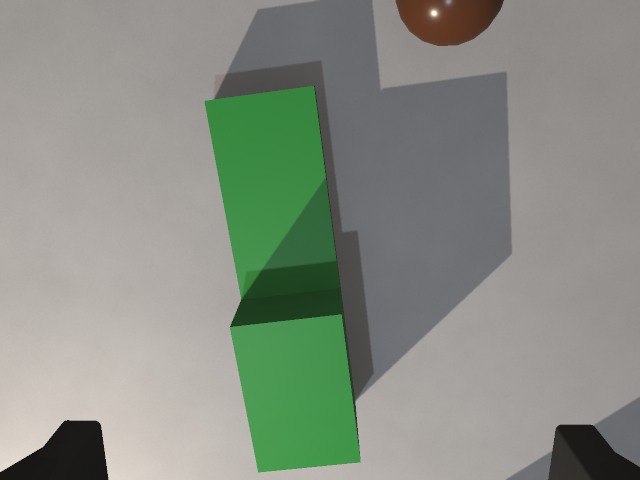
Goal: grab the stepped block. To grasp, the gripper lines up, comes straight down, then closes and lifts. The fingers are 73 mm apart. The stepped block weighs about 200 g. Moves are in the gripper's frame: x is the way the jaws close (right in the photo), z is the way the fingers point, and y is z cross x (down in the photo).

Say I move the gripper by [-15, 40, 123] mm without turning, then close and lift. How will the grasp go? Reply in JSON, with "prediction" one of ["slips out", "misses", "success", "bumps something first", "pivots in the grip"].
{"prediction": "success"}
